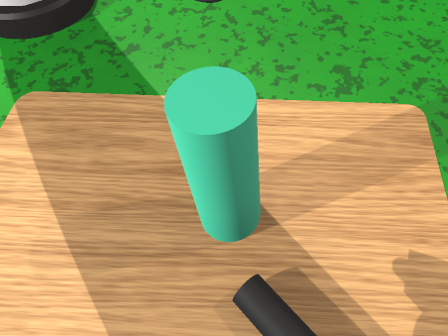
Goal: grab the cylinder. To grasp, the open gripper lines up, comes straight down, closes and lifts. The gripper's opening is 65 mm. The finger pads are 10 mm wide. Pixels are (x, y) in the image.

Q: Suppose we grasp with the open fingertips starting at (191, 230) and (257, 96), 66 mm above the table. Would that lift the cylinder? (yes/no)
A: yes
